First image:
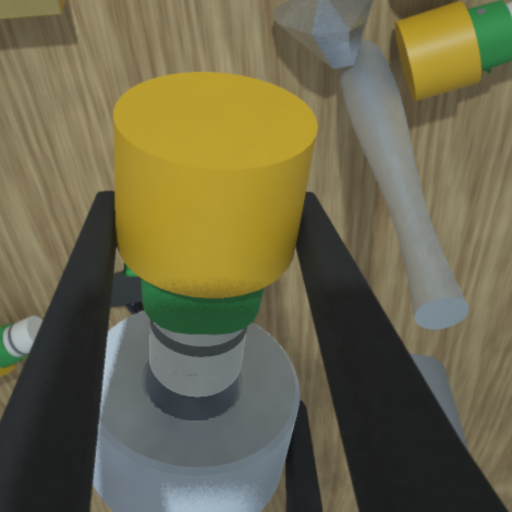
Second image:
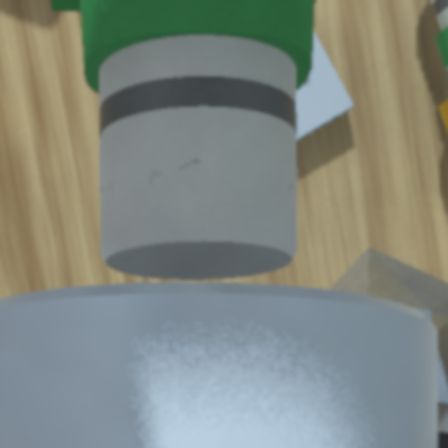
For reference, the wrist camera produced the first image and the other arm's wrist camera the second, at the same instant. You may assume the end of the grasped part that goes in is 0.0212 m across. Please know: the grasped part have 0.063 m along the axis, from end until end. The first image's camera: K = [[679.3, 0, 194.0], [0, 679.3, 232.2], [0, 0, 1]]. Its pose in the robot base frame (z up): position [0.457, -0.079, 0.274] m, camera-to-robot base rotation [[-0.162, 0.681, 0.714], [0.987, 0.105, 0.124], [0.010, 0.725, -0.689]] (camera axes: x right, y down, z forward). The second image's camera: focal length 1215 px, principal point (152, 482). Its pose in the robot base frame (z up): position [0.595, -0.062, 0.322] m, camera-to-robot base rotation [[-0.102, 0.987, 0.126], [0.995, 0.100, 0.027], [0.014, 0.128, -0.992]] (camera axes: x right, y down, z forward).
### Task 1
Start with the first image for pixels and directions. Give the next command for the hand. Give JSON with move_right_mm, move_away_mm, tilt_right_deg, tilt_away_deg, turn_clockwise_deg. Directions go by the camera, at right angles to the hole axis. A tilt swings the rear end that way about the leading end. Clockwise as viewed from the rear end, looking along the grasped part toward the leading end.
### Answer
{"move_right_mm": -0.2, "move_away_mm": 0.4, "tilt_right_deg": 1, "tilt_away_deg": 0, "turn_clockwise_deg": 0}
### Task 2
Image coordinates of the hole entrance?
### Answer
(192, 379)
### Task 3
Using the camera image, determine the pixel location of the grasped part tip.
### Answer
(195, 361)
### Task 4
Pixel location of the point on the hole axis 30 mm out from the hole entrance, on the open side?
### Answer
(202, 284)
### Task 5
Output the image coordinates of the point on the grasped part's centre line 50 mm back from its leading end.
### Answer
(210, 178)
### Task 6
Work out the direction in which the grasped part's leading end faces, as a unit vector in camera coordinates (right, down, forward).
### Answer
[-0.05, 0.79, 0.61]
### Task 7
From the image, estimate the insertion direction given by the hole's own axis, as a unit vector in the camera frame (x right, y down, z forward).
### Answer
[-0.07, 0.79, 0.61]
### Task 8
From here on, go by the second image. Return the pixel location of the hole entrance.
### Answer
(195, 323)
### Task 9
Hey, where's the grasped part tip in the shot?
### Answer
(198, 262)
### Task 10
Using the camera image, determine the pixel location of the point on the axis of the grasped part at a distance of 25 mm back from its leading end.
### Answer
(196, 32)
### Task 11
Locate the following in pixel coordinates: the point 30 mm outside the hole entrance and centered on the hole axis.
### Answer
(198, 49)
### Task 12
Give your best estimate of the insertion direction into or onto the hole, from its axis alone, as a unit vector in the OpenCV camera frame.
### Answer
[-0.01, 1.00, -0.03]
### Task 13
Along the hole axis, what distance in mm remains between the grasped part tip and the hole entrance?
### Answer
6.6 mm
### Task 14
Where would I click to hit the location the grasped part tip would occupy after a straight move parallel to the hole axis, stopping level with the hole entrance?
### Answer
(197, 323)
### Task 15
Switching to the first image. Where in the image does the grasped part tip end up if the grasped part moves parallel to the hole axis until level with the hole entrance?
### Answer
(193, 380)
